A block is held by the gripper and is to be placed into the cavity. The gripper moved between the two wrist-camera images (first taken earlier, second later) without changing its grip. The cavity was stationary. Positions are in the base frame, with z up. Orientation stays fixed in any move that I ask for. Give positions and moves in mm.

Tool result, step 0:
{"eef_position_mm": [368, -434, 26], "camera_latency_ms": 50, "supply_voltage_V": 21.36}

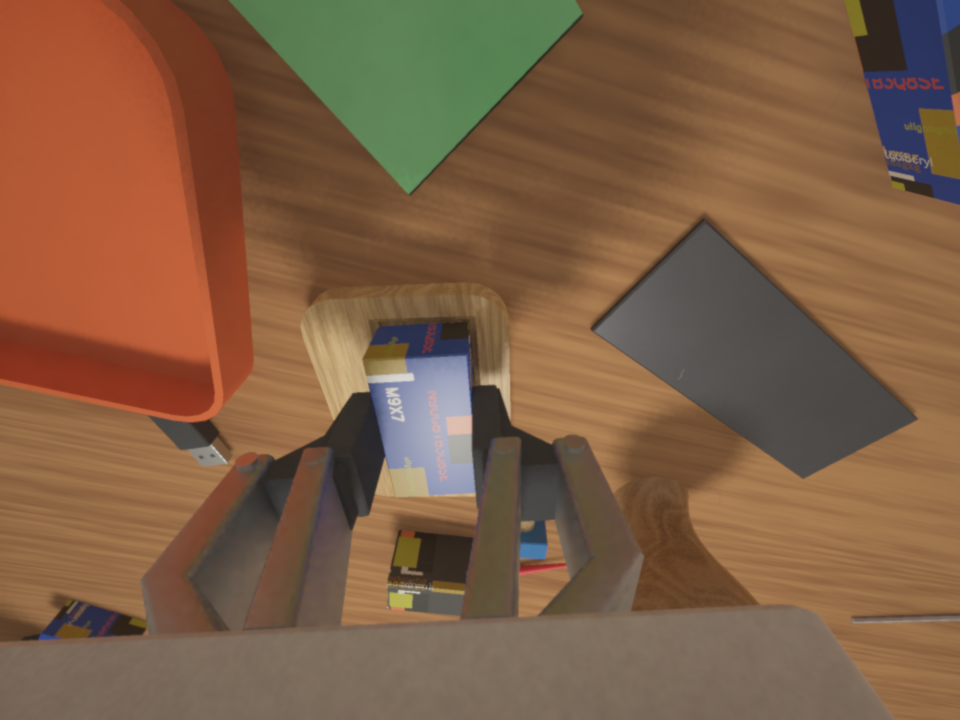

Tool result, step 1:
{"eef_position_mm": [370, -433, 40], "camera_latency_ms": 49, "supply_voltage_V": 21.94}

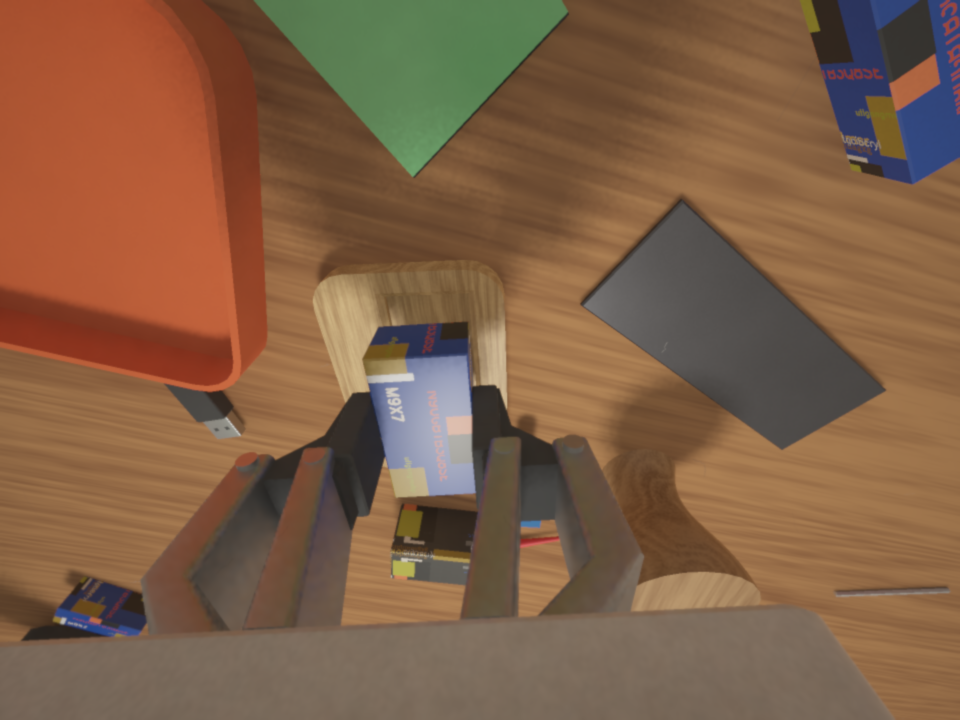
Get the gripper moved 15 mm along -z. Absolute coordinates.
[370, -433, 25]
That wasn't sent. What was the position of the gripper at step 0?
[368, -434, 26]
